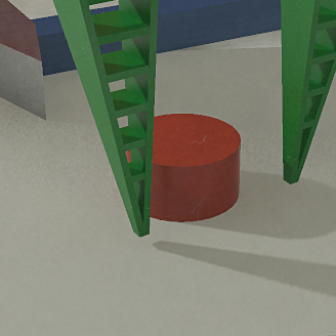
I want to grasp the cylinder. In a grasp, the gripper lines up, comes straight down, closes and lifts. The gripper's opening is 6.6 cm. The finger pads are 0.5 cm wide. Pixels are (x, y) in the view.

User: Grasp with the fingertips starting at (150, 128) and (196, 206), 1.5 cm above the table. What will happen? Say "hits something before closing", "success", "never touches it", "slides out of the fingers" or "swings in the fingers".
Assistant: success
